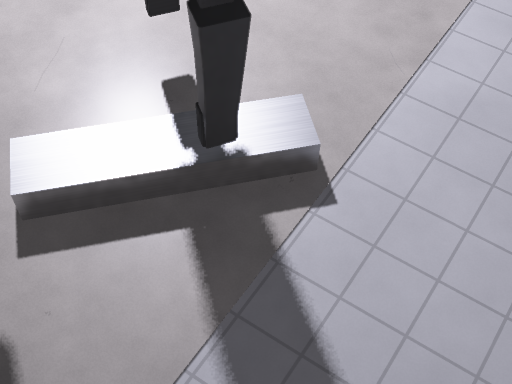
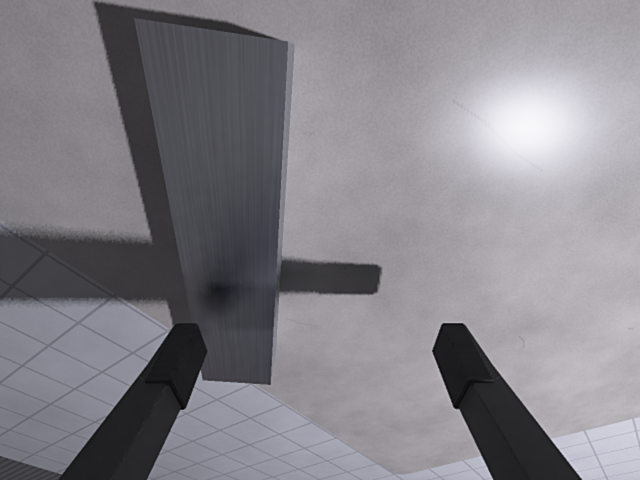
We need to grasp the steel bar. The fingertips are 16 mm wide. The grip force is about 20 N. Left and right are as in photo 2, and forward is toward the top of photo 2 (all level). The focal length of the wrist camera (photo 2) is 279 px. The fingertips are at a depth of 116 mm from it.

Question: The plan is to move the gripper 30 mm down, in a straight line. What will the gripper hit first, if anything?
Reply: The steel bar

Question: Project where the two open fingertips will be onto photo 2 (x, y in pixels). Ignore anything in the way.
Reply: [224, 287] and [415, 287]

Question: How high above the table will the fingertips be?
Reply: 4 mm
